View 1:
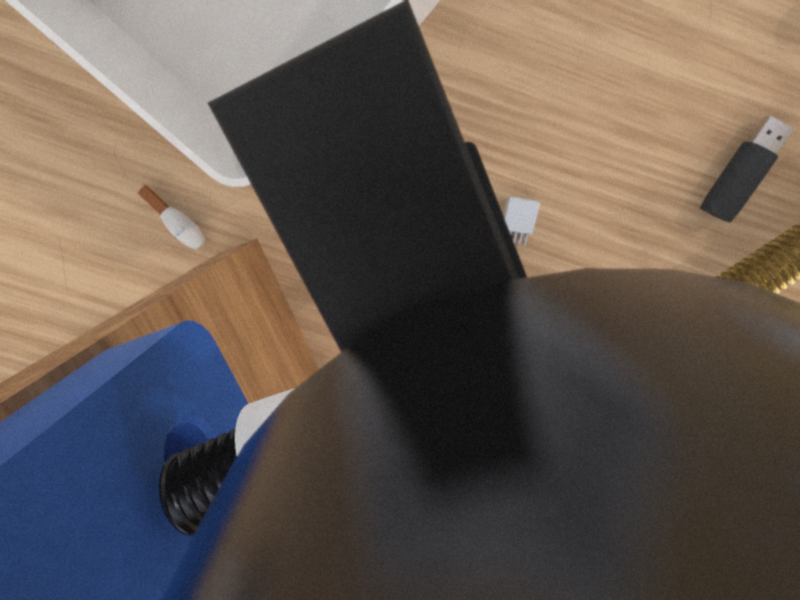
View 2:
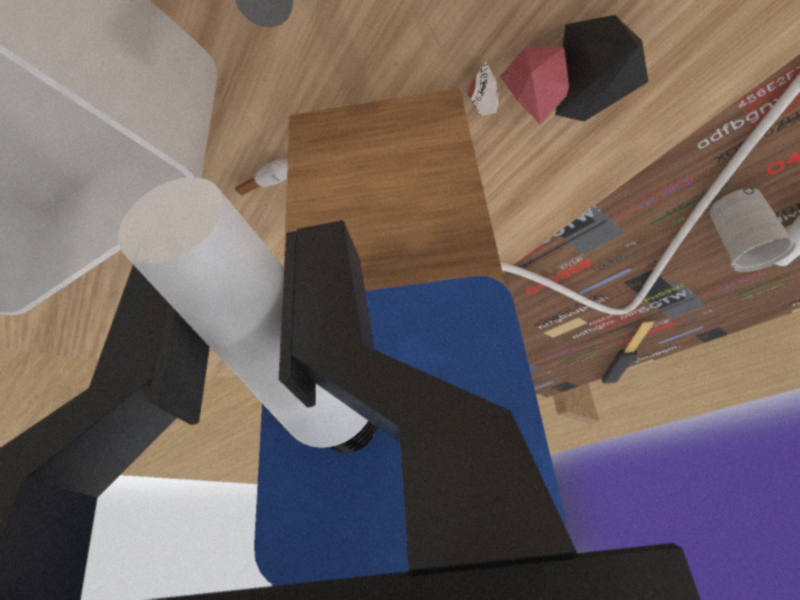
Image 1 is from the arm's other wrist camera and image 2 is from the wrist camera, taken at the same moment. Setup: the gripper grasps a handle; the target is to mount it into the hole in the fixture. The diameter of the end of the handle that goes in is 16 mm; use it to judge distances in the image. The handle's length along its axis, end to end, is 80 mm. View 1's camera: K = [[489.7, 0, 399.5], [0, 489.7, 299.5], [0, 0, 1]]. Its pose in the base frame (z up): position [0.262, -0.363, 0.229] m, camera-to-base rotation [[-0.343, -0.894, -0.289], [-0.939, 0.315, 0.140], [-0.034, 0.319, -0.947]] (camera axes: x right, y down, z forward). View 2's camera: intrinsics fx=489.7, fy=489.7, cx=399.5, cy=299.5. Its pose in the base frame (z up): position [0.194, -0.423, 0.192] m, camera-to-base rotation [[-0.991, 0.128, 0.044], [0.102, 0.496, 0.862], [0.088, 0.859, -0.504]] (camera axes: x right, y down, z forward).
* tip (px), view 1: (186, 493)
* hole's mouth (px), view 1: (196, 460)
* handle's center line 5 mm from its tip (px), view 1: (209, 484)
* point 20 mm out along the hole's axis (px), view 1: (281, 433)
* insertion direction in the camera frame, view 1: [-0.93, 0.33, 0.14]
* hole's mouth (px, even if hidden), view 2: (352, 383)
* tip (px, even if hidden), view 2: (349, 422)
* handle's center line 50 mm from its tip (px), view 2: (270, 332)
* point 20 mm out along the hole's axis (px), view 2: (336, 354)
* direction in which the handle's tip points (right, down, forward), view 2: [0.18, 0.52, 0.84]
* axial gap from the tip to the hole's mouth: 3.9 mm
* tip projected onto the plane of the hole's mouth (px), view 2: (352, 426)
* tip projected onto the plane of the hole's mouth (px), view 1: (168, 499)
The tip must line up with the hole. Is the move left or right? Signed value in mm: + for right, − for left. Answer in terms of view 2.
-0.7
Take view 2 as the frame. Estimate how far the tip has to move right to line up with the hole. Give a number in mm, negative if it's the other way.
-0.7
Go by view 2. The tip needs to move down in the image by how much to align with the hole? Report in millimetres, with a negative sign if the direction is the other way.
-12.1
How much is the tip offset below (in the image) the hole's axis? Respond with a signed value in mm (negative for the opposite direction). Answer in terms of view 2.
+12.1
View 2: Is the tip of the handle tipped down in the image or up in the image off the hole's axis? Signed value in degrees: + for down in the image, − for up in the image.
+2
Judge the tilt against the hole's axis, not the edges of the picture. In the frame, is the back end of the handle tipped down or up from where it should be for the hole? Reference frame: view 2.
up
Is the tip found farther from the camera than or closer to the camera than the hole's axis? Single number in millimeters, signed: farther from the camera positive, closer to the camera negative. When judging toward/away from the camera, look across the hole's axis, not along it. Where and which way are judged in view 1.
-10.8
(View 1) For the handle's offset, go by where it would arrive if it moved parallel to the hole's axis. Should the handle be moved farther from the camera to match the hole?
Yes
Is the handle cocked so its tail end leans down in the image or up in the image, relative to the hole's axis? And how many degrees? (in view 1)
up, 4 degrees
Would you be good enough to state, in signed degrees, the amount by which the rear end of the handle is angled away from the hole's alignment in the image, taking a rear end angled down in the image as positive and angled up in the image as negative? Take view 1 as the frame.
-4°
